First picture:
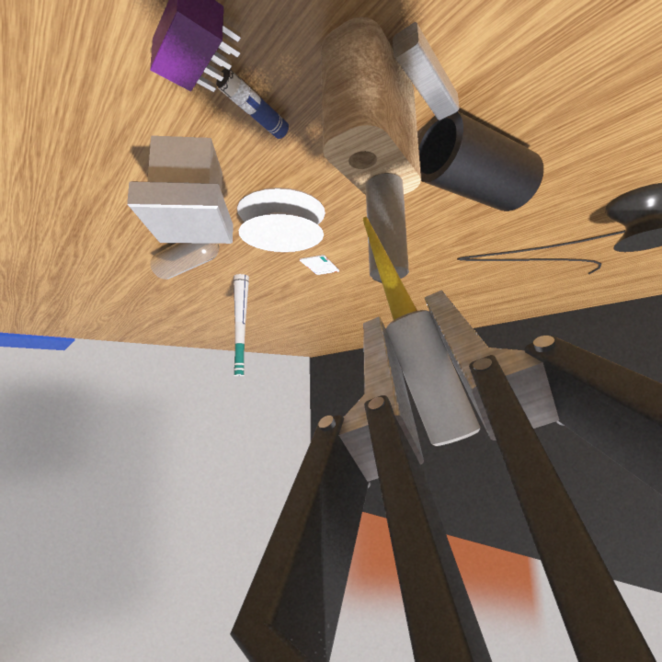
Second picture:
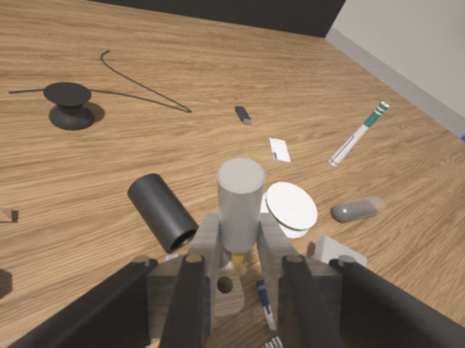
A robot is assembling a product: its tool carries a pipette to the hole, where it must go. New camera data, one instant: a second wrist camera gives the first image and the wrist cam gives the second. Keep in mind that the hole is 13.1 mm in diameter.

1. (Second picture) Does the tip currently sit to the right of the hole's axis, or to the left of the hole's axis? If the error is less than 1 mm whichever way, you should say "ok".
ok
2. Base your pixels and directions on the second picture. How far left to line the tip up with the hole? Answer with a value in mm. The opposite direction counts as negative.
-0.2
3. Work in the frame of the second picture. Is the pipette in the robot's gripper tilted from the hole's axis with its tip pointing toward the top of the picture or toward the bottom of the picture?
down
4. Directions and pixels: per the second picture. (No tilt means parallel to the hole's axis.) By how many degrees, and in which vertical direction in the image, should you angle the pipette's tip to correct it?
2° up
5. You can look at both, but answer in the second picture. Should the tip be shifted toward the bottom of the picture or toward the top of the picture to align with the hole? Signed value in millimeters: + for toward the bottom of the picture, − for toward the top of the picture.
-2.7
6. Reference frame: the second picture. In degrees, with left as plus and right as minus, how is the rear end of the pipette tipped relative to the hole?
+18°
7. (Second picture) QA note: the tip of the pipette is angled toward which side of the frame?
Right
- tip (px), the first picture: (364, 218)
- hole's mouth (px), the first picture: (362, 160)
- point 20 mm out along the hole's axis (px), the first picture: (364, 200)
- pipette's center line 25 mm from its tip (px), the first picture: (385, 267)
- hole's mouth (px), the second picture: (224, 284)
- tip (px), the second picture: (237, 274)
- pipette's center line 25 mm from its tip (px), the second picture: (238, 257)
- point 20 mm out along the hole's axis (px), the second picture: (233, 275)
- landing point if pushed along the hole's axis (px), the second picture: (224, 288)
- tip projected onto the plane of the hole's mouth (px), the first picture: (361, 156)
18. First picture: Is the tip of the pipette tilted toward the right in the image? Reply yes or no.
no
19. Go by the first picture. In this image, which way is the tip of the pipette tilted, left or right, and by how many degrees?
Left, 18 degrees
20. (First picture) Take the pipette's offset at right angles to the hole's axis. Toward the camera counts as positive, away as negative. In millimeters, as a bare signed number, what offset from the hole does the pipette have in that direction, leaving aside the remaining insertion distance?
2.7
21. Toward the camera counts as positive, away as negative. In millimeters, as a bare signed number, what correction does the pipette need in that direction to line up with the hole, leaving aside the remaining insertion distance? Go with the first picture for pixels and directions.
-2.7
